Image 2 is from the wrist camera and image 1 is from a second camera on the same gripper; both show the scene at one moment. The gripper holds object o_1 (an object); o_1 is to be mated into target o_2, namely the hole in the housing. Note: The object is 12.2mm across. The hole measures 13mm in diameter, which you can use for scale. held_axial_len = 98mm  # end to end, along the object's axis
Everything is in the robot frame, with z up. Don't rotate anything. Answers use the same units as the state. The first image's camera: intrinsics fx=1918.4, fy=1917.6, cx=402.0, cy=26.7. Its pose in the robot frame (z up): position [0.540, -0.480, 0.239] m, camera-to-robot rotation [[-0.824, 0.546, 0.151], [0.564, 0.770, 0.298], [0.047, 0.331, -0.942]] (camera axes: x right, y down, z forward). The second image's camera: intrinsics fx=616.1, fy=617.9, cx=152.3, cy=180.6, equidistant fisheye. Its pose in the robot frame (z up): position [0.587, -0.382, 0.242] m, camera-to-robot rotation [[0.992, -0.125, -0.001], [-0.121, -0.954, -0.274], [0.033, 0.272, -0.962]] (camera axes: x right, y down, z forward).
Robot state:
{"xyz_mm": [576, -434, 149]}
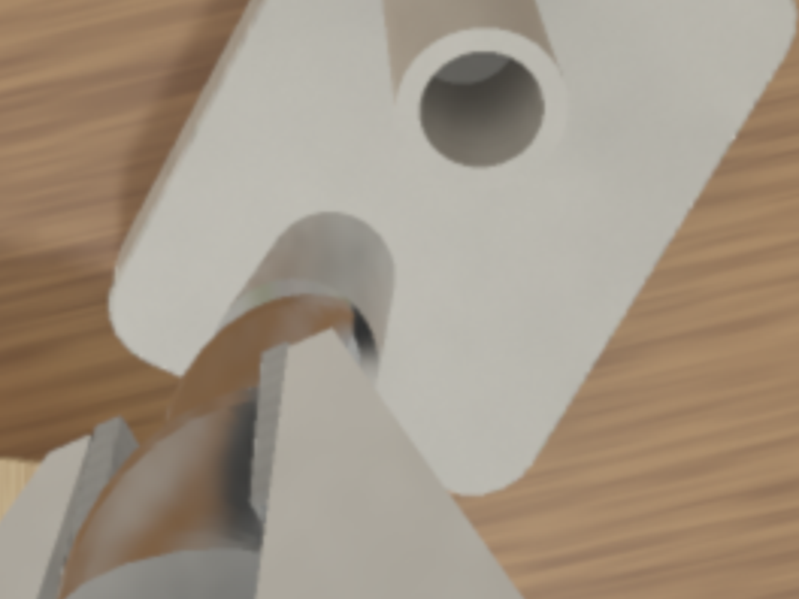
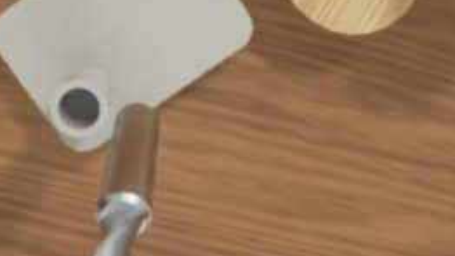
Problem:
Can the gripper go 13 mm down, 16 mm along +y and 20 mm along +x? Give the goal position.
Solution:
[596, -418, 136]

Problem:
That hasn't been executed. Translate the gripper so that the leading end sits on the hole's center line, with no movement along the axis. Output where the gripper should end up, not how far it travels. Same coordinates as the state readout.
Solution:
[558, -432, 149]
